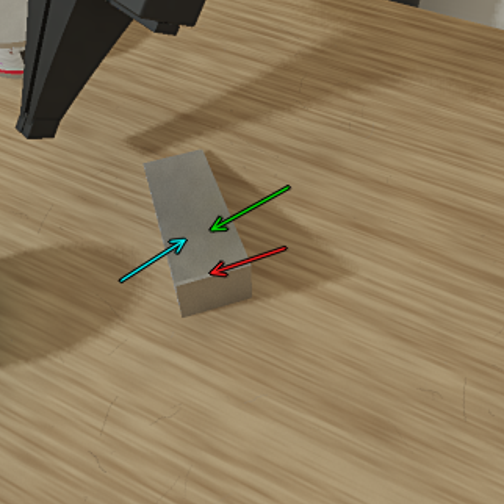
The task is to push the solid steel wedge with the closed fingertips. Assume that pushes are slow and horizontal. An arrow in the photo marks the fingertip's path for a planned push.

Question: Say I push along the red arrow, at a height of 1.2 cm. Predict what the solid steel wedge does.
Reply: It slides, and turns clockwise by about 25° (seen from above).
